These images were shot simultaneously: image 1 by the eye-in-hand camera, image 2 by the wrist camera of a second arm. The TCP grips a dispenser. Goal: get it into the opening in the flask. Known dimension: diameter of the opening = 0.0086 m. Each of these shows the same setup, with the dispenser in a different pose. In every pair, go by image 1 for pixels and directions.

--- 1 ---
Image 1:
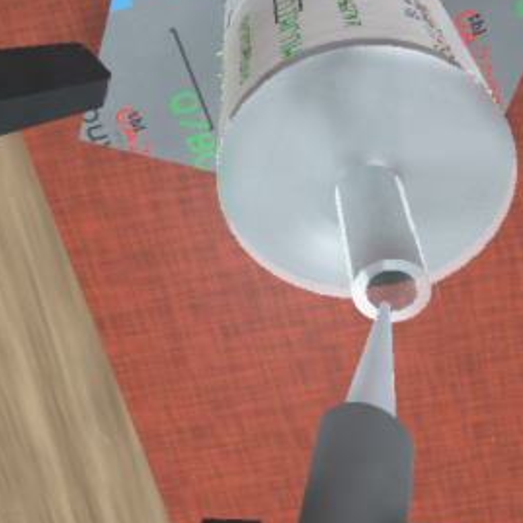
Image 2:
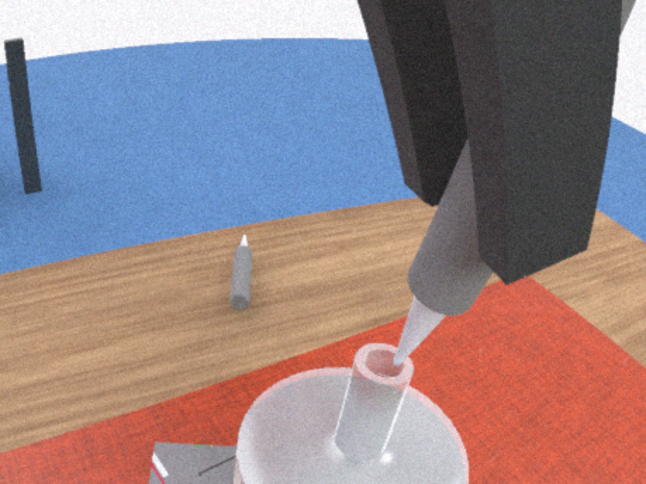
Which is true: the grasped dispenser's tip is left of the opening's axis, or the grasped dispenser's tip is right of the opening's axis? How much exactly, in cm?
left, 0.2 cm

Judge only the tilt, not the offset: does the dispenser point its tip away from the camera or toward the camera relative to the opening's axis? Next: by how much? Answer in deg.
away, 5 degrees

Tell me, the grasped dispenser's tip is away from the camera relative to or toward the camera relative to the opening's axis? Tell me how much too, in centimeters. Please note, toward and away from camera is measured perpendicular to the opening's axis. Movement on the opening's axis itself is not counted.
away, 0.2 cm
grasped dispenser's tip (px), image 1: (385, 305)
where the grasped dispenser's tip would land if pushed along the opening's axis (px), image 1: (384, 302)

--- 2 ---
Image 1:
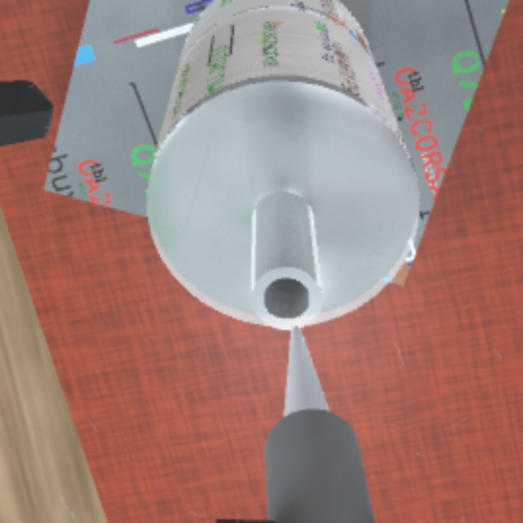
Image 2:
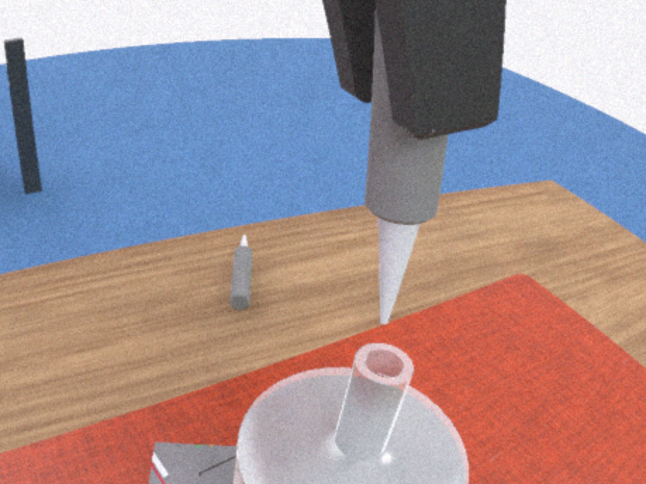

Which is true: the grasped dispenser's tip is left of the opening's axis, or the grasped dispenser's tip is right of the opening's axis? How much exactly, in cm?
right, 0.1 cm

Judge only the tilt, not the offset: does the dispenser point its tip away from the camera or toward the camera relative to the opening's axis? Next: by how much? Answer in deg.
away, 3 degrees

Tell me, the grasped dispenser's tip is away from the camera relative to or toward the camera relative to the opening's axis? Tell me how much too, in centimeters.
toward, 0.2 cm
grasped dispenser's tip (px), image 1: (296, 329)
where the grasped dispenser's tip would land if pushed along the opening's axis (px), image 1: (293, 288)

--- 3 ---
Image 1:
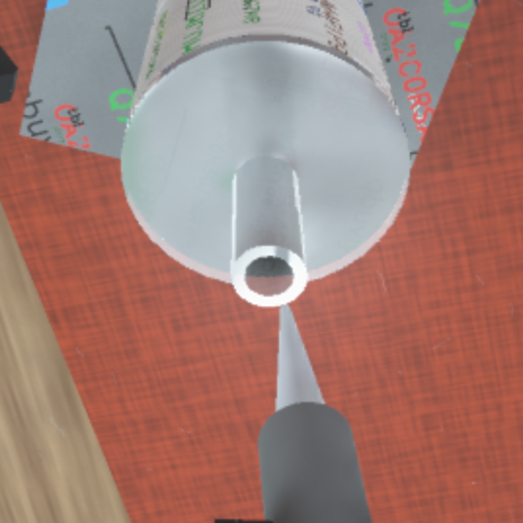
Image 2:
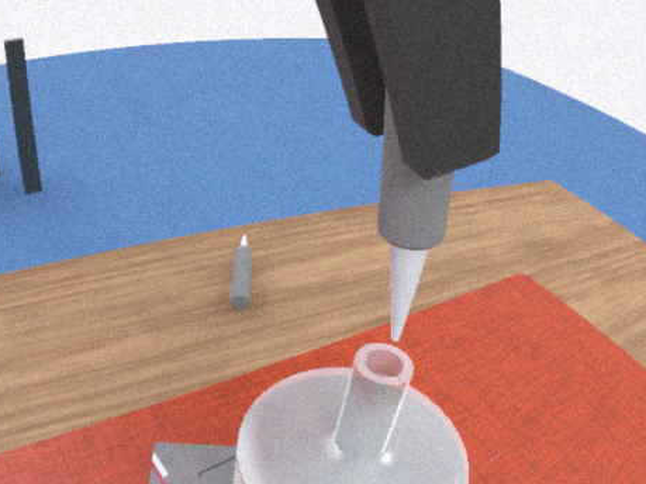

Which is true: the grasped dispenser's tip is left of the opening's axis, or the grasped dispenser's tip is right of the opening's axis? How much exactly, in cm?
right, 0.2 cm

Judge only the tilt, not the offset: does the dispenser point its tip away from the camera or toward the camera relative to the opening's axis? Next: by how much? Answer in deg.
away, 4 degrees

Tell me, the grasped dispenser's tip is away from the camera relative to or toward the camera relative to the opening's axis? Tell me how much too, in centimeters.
away, 0.3 cm
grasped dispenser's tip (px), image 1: (285, 308)
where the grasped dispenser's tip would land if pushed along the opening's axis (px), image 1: (284, 290)
